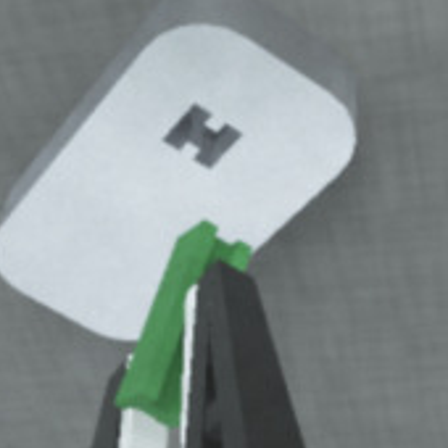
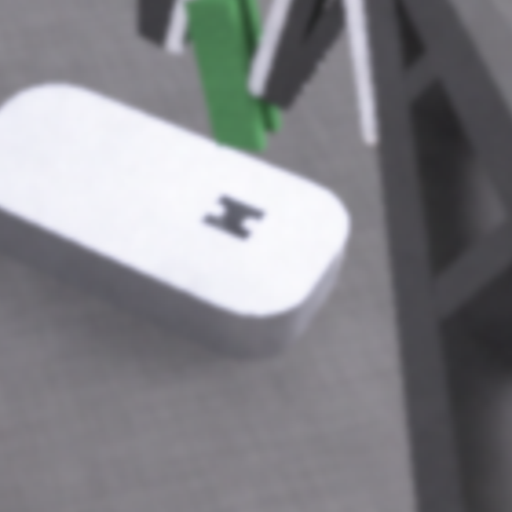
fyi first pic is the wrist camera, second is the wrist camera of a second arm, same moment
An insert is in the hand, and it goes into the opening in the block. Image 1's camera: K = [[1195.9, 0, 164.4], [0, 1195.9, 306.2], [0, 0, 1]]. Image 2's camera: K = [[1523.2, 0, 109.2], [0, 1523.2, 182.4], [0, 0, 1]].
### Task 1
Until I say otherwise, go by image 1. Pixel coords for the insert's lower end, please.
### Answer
[214, 242]
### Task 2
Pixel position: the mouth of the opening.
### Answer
[202, 137]
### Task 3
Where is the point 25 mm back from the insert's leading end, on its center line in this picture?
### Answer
[153, 410]
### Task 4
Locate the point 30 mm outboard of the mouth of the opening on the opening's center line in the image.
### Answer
[172, 285]
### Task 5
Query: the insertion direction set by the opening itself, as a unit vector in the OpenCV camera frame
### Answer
[0.14, -0.72, 0.68]
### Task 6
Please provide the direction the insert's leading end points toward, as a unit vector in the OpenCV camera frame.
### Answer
[0.32, -0.85, 0.43]
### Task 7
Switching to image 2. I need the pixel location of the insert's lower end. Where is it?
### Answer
[249, 136]
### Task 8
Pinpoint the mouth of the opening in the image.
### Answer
[233, 217]
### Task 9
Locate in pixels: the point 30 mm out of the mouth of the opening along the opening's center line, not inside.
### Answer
[256, 71]
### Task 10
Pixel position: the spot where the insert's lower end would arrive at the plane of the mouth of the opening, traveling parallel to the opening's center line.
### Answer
[233, 235]
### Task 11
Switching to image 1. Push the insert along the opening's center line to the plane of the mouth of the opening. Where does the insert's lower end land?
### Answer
[231, 142]
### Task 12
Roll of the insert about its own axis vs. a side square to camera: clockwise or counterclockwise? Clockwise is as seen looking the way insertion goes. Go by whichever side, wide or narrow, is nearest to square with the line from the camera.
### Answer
Clockwise
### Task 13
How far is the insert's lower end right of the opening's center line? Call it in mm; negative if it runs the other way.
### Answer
4.3
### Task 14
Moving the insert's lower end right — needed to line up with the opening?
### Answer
No
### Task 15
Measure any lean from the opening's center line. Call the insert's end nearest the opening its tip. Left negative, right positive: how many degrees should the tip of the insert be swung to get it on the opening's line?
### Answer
-9°
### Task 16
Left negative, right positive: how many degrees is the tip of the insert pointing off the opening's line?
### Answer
9°
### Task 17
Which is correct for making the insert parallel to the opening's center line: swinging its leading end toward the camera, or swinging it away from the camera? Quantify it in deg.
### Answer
Away, 17°
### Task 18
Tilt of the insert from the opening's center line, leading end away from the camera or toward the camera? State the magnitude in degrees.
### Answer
Toward, 17°
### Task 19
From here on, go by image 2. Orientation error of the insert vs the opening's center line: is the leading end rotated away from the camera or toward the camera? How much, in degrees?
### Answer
Toward, 7°
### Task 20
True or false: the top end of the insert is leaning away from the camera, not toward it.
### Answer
True
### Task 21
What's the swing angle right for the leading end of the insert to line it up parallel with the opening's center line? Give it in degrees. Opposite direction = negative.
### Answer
-18
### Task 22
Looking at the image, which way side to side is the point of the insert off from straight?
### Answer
Right
